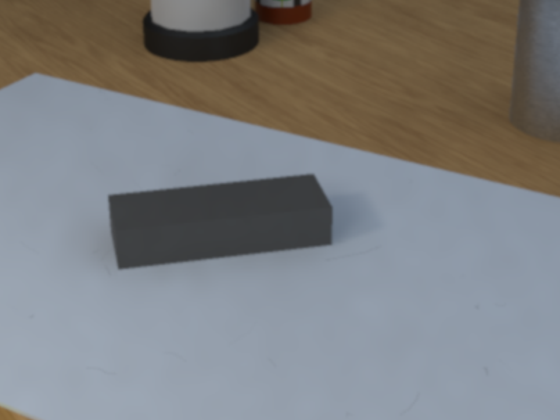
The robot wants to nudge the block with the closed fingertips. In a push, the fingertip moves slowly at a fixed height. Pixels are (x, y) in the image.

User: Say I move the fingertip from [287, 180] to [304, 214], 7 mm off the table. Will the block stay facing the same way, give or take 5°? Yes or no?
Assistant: No

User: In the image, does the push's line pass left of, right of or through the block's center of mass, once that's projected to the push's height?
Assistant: Right of it

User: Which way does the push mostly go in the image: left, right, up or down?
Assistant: down
